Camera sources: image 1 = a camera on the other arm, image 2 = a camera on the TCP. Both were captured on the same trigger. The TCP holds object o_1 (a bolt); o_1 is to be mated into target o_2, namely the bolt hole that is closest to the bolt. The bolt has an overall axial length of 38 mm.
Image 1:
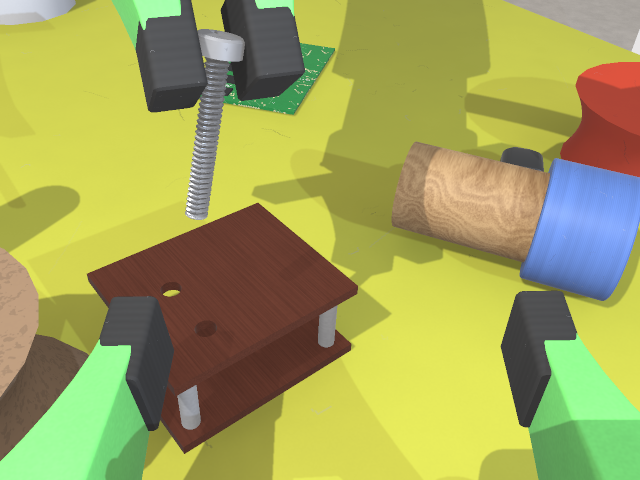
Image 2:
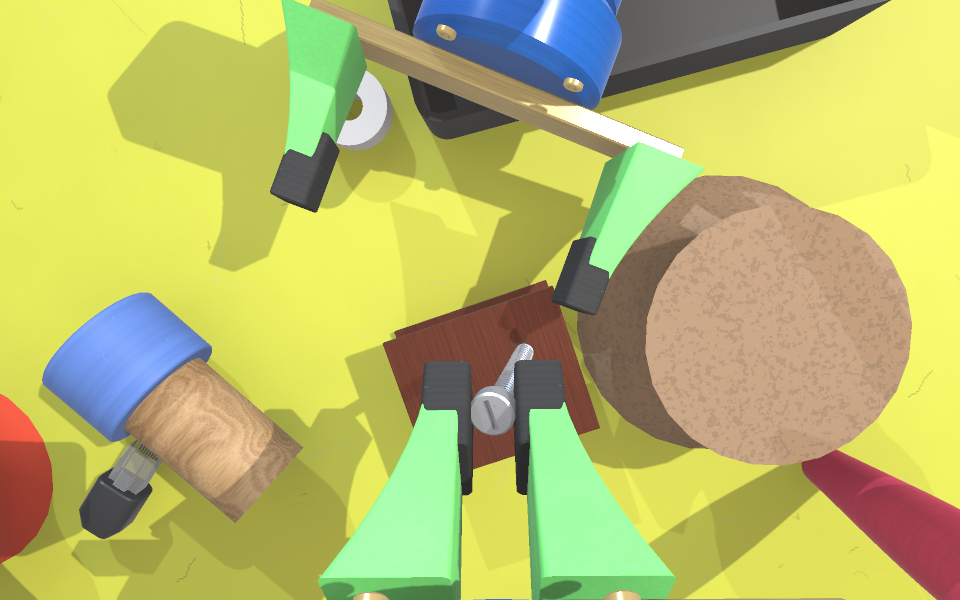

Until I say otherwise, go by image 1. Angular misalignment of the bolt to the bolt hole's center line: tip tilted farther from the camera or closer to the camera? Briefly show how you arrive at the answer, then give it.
If it were straight, the bolt would be seen about 53° from end-on
It's seen about 65° from end-on
Its back end leans 65 - 53 = 12° farther from the camera, so its tip points closer to the camera
So: Closer
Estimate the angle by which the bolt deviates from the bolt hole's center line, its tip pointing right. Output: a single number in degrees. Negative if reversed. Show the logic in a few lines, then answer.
Tip at (196, 215)
30 mm back along its center line: (215, 77)
If it were straight, that would be at (183, 86)
The difference has a component of 32.7 px right
At about 5.35 px/mm, that's 32.7 / 5.35 = 6.1 mm
Its back end leans asin(6.1 / 30) = 12° that way, so its tip points left
So: -12
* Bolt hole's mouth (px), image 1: (205, 328)
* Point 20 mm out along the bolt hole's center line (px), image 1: (200, 270)
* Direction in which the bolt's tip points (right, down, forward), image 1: [-0.21, 0.88, 0.42]
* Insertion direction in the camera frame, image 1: [-0.05, 0.78, 0.62]
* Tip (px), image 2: (524, 352)
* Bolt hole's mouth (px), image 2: (518, 336)
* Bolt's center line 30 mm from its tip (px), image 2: (499, 398)
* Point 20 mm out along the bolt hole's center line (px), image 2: (521, 347)
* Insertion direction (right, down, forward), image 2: [0.02, -0.10, 0.99]
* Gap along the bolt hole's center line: 37.7 mm
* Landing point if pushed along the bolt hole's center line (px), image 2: (518, 329)
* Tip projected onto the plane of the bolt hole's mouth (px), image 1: (207, 334)
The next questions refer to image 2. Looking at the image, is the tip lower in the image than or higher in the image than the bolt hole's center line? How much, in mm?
Higher, 2.0 mm
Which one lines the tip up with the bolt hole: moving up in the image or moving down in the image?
Down
